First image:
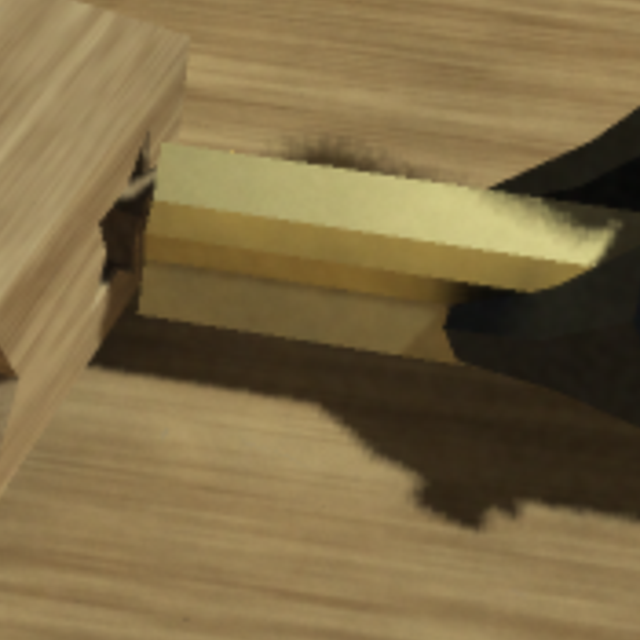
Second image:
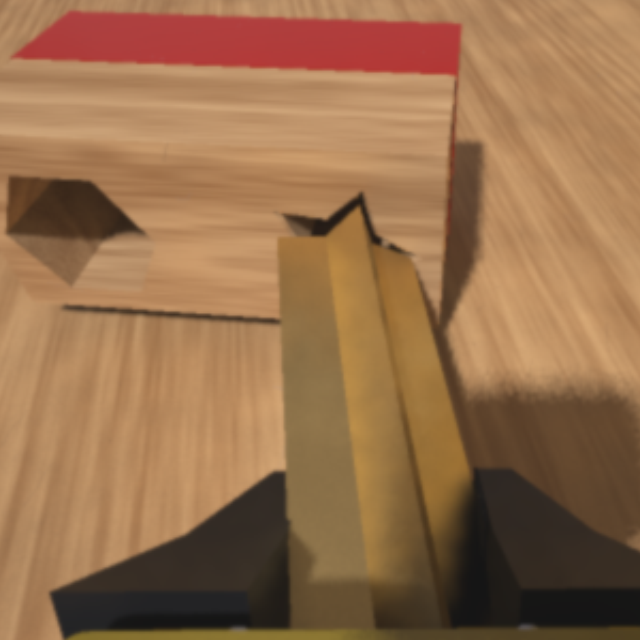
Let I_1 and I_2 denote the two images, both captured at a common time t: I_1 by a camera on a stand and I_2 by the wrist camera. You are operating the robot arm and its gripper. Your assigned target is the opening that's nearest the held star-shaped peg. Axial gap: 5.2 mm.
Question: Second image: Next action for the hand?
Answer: Tilt the held star-shaped peg's tail end 14.3° to the left and 4.6° away from the viewer, pivoting on its leading end. Then push it straight in.
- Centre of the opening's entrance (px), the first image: (129, 220)
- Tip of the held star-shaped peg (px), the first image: (151, 226)
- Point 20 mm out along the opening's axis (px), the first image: (214, 249)
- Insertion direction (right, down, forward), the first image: [-0.90, -0.29, 0.32]
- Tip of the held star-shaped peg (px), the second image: (341, 265)
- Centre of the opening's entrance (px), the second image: (343, 254)
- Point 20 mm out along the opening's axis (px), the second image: (331, 302)
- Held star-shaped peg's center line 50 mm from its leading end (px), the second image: (362, 408)
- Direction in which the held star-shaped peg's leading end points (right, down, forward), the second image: [-0.16, -0.74, 0.65]
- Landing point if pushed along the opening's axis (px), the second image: (344, 253)
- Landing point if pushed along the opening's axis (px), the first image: (129, 218)
